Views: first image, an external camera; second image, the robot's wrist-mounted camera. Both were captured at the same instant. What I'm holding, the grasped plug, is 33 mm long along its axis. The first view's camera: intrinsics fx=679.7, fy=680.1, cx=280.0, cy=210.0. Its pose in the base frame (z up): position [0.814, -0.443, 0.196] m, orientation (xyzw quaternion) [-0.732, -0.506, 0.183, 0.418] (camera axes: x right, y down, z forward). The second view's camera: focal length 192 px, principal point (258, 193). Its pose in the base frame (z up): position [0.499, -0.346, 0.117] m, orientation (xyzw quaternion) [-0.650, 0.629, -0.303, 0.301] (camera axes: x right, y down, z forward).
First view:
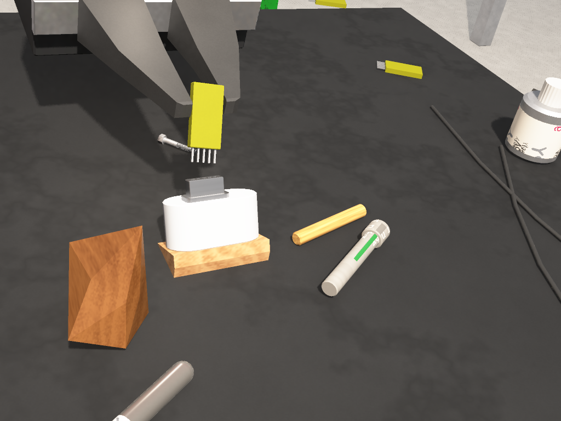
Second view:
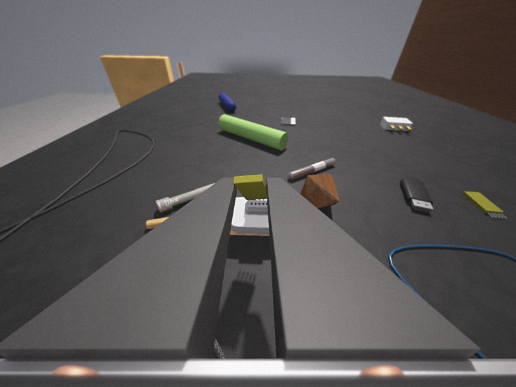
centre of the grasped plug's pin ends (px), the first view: (203, 162)
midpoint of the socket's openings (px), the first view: (204, 178)
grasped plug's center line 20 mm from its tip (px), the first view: (205, 115)
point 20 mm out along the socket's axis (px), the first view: (201, 131)
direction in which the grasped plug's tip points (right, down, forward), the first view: [-0.06, 1.00, 0.06]
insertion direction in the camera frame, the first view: [0.04, 0.97, 0.23]
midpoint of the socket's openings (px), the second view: (259, 203)
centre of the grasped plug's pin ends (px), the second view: (259, 199)
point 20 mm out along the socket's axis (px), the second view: (259, 190)
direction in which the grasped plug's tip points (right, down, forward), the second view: [0.17, 0.32, 0.93]
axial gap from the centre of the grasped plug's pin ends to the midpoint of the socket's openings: 7 mm
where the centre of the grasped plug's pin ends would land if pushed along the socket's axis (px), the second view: (259, 203)
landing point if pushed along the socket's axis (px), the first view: (204, 178)
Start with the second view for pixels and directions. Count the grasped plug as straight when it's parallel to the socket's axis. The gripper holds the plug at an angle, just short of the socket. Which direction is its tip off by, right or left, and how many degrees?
Right, 9.8 degrees
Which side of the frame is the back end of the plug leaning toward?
Left
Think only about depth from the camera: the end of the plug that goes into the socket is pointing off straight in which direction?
Away from the camera
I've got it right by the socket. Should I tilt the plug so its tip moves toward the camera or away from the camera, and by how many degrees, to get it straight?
Tip toward the camera, 6.4°
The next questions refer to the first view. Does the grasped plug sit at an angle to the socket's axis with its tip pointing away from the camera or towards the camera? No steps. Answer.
towards
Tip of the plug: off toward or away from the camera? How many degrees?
Toward, 9.3°
